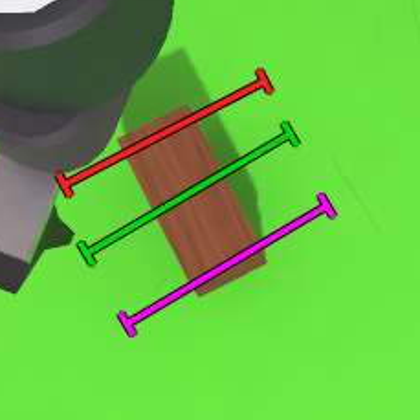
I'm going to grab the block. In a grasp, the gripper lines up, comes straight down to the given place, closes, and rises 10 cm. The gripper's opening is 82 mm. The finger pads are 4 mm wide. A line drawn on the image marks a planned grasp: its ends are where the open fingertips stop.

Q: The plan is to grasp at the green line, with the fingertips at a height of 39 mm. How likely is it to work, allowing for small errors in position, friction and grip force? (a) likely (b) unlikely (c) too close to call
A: b
